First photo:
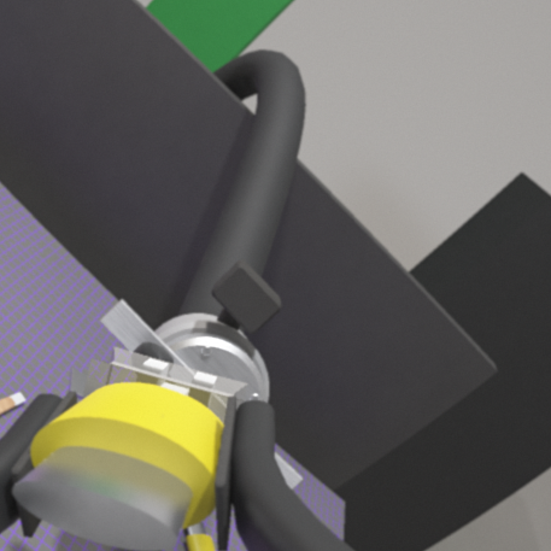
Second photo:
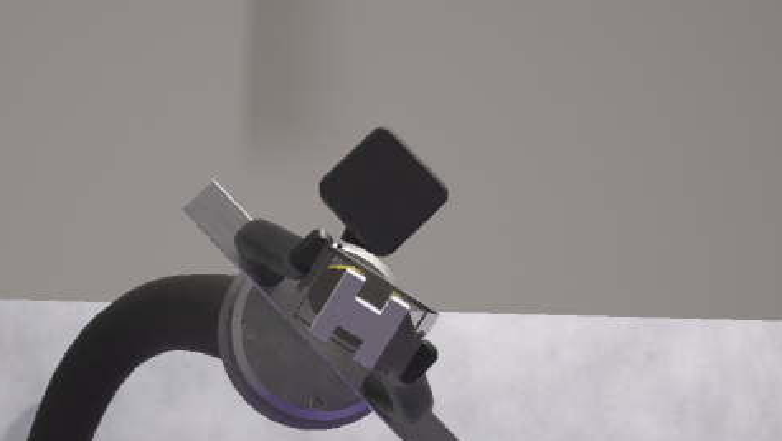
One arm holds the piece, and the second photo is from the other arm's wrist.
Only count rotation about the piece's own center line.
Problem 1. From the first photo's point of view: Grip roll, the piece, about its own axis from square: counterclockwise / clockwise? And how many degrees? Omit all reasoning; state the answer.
Clockwise, 15°
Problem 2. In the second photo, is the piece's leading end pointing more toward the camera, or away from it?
Toward
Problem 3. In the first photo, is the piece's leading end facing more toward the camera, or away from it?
Away
